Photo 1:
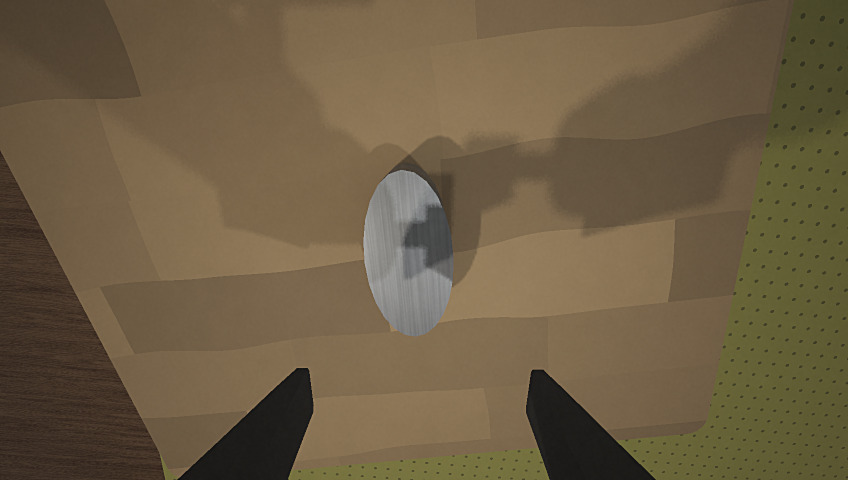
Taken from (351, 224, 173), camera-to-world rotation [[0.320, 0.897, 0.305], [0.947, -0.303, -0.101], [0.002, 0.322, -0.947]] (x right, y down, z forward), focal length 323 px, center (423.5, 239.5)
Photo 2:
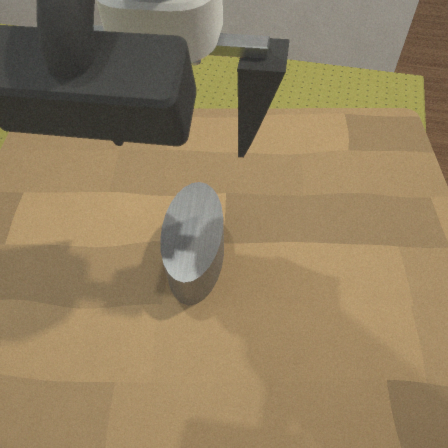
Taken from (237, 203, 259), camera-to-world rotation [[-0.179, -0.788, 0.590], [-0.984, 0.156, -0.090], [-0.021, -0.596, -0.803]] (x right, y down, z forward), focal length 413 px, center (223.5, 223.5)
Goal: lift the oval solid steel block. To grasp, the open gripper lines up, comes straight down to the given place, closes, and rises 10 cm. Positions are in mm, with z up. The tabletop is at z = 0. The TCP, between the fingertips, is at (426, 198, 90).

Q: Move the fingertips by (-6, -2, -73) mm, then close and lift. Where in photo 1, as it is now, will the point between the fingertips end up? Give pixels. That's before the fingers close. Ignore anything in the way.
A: (414, 277)

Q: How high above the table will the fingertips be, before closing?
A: 17 mm

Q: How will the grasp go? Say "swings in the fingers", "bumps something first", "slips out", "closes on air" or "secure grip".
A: secure grip

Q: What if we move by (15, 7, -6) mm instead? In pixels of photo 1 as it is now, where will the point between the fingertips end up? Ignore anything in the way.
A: (451, 402)

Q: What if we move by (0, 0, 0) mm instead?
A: (420, 389)

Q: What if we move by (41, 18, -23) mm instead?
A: (493, 409)

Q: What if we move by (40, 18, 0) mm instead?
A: (504, 460)
